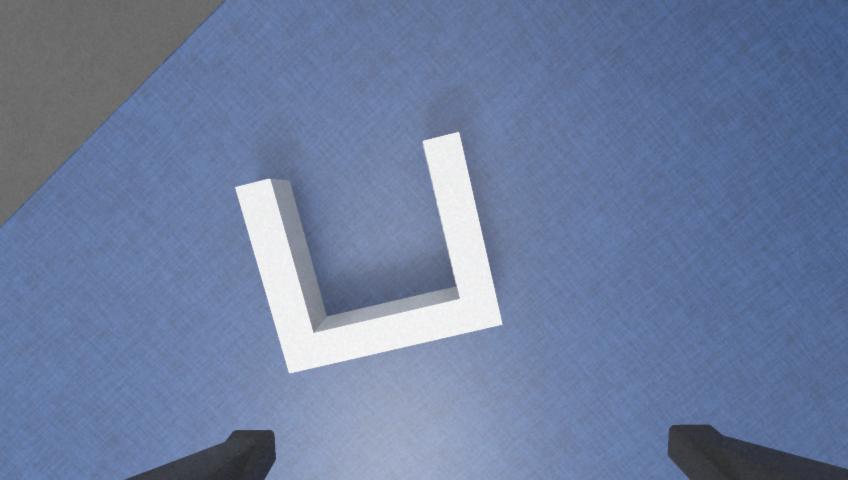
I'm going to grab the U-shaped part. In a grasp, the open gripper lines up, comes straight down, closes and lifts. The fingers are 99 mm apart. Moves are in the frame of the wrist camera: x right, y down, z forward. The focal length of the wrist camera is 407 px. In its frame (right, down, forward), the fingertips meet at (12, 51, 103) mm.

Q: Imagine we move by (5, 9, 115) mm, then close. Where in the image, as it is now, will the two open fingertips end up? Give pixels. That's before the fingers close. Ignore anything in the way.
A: (363, 354) and (548, 351)

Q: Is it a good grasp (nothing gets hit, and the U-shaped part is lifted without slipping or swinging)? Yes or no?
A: No
